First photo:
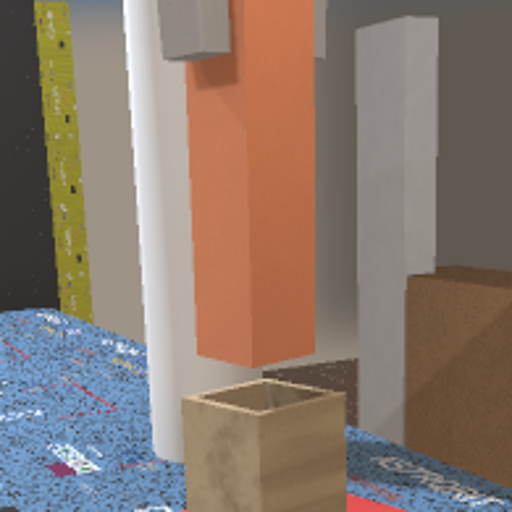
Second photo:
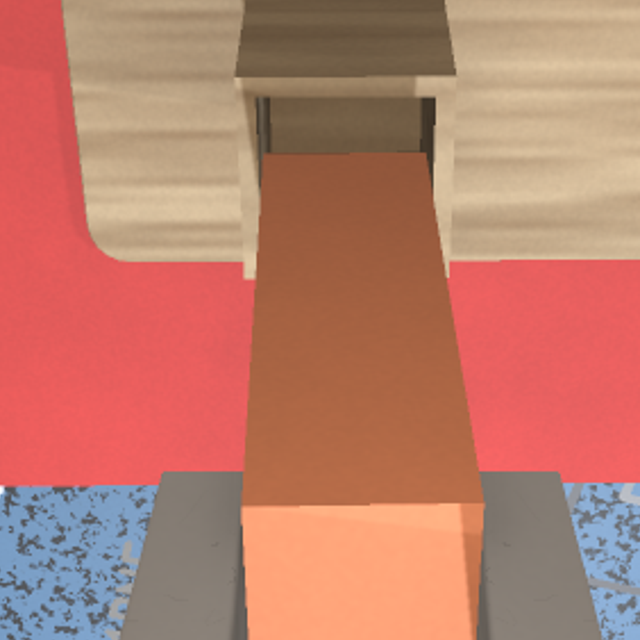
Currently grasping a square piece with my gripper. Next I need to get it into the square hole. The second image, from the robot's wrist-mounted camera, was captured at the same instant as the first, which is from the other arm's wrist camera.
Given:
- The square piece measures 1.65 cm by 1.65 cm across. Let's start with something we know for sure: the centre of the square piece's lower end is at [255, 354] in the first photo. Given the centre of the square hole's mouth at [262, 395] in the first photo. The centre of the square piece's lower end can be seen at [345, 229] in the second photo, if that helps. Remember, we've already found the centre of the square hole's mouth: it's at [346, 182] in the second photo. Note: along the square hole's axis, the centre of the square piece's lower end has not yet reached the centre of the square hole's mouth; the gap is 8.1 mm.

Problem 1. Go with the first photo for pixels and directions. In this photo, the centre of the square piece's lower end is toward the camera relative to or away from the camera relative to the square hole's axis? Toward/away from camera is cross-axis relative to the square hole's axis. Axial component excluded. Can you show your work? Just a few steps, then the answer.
The first photo: leading end at [255, 354], square hole at [262, 395]
The second photo: leading end at [345, 229], square hole at [346, 182]
Let g be the gap along the axis, d the offset away from the first photo's camera, and s the offset to the right in the first photo
s ≈ -1.0 mm
In the first photo it looks 8.2 mm out along the axis: 0.97 g + 0.22 d = 8.2
In the second photo it looks -0.2 mm across the axis (right is positive): -0.67 d - 0.75 s = -0.2
Solving: g = 8.1 mm, d = 1.4 mm
So: away
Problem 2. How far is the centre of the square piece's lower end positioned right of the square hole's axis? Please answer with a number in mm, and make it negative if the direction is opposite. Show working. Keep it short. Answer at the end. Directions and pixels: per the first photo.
Leading end at [255, 354], square hole at [262, 395]
Gap along the axis ≈ 8.1 mm
Pushed straight in, it lands at [257, 394]
Its miss has a component of 5.1 px left
Scale that way ≈ 5.05 px/mm
Offset = 5.1 / 5.05 = 1.0 mm
So: -1.0
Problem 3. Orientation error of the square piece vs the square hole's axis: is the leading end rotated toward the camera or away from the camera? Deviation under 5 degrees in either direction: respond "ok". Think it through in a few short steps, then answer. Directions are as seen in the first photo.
If it were straight, the square piece would be seen about 79° from end-on
It's seen about 77° from end-on
Its rear end leans 79 - 77 = 2° toward the camera, so its leading end points away from the camera
So: ok
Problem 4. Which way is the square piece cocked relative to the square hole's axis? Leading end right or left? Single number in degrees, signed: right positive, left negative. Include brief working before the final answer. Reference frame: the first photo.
Leading end at [255, 354]
50 mm back along its center line: [249, 86]
If it were straight, that would be at [246, 87]
The difference has a component of 3.2 px right
At about 5.48 px/mm, that's 3.2 / 5.48 = 0.6 mm
Its rear end leans asin(0.6 / 50) = 1° that way, so its leading end points left
So: -1
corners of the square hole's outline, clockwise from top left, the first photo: [195, 397], [265, 381], [330, 393], [259, 411]
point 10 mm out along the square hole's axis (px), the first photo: [260, 345]
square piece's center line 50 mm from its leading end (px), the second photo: [357, 492]
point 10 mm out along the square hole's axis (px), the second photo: [346, 223]
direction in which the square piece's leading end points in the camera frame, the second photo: [-0.03, -0.59, 0.81]
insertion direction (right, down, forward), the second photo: [-0.01, -0.62, 0.79]
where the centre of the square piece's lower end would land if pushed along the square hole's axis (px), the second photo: [344, 196]
